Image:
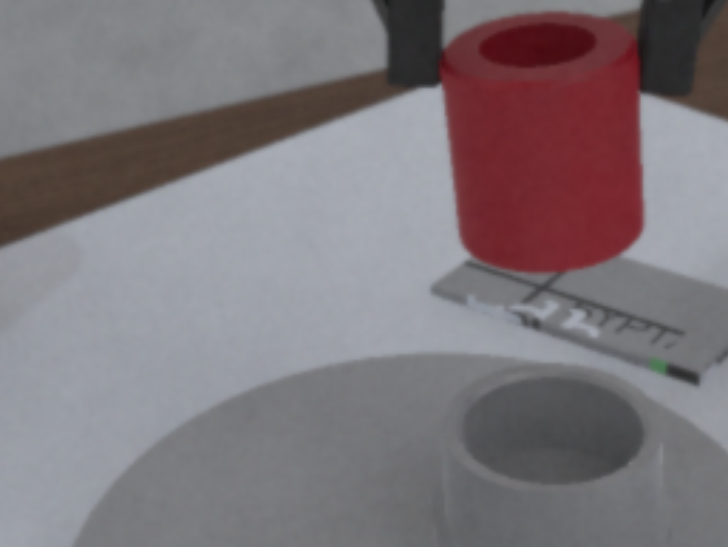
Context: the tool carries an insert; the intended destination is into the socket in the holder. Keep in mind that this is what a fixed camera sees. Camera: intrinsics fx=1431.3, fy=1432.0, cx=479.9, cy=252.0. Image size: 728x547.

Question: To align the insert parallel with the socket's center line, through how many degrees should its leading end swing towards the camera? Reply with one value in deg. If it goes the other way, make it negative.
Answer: 1

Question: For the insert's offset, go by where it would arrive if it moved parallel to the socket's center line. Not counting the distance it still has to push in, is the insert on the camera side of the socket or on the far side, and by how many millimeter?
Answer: On the far side, 6.9 mm.

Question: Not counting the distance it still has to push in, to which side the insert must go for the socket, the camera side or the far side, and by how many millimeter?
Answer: To the camera side, 6.9 mm.

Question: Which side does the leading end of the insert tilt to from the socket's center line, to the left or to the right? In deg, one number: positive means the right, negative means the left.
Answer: 4
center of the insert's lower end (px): (551, 226)
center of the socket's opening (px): (552, 423)
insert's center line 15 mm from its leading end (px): (544, 131)
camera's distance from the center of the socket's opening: 21.7 cm
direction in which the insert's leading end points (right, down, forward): [0.09, 0.87, 0.49]
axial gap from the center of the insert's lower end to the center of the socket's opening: 29.9 mm
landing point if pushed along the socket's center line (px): (548, 397)
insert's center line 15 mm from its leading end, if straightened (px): (552, 130)
